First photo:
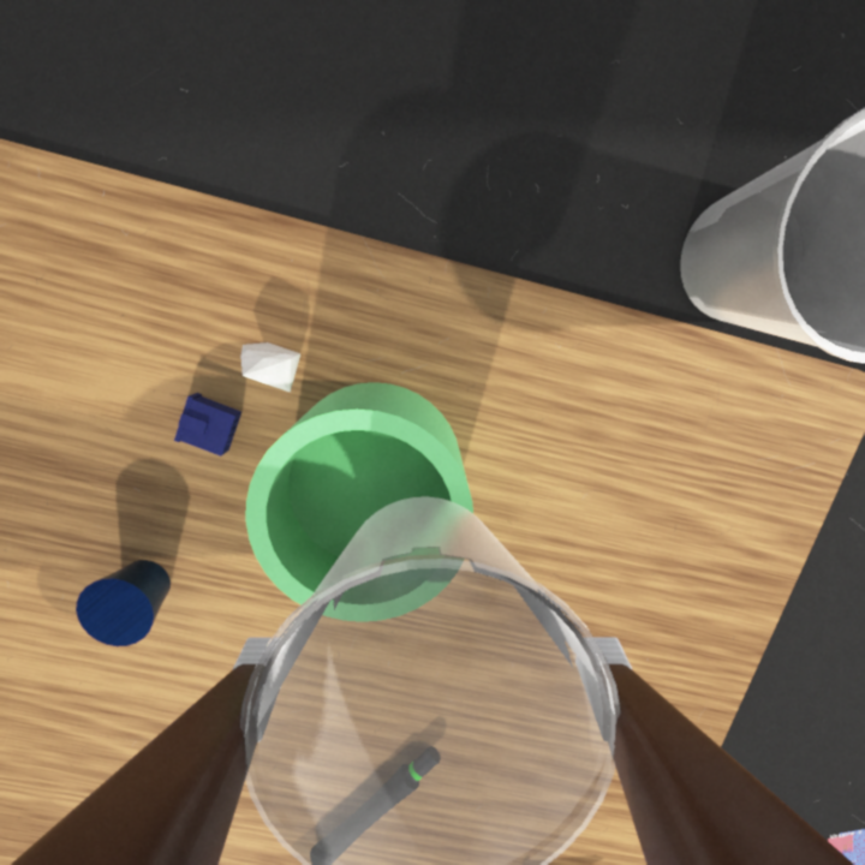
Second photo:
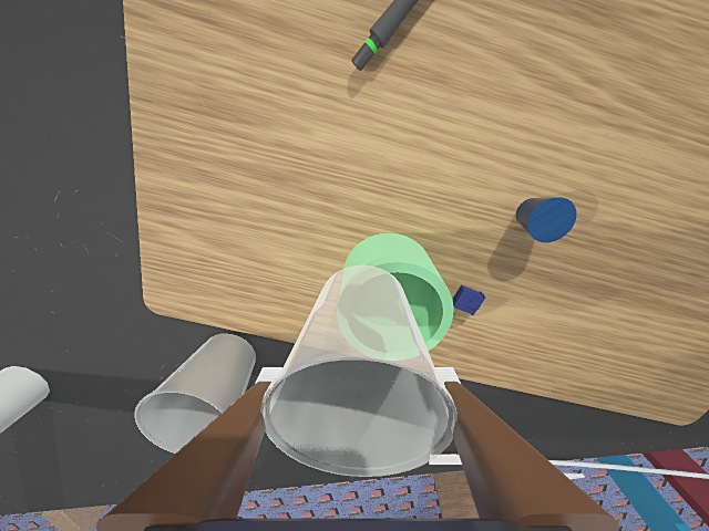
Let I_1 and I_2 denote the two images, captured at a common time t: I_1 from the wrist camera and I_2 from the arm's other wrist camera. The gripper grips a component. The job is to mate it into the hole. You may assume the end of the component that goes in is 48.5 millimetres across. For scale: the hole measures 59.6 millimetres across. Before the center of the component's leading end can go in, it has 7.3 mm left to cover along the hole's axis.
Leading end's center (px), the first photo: (423, 572)
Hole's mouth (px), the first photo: (360, 521)
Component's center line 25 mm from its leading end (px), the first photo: (425, 611)
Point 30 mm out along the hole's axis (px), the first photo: (347, 566)
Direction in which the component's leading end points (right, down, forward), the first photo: [-0.04, -0.15, 0.99]
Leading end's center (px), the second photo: (362, 301)
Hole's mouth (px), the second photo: (394, 315)
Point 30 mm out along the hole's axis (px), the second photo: (400, 348)
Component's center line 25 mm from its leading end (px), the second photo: (361, 331)
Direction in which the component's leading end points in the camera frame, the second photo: [0.04, -0.47, 0.88]
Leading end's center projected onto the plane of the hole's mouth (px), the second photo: (362, 295)
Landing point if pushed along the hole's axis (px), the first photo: (423, 561)
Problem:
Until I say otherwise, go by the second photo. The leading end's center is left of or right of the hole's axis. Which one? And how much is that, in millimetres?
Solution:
18.2 mm left
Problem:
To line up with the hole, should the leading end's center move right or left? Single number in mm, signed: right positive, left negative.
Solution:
18.2
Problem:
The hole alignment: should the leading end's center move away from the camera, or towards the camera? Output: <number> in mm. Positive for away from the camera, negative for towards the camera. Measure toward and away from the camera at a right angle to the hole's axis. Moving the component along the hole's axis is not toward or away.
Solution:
16.4
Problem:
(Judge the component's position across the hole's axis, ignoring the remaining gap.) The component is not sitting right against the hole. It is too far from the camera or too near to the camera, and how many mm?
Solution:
Too near to the camera, by 16.4 mm.
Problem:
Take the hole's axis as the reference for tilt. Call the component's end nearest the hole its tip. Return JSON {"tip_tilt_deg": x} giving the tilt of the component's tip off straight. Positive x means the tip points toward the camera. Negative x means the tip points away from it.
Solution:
{"tip_tilt_deg": 5}
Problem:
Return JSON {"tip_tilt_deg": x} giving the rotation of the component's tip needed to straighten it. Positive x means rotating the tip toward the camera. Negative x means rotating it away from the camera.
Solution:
{"tip_tilt_deg": -5}
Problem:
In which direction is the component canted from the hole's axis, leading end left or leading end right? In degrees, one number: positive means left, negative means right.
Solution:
-2
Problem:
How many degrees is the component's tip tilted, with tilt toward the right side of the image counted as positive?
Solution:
2°
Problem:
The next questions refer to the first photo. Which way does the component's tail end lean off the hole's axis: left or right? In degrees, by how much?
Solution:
1° right
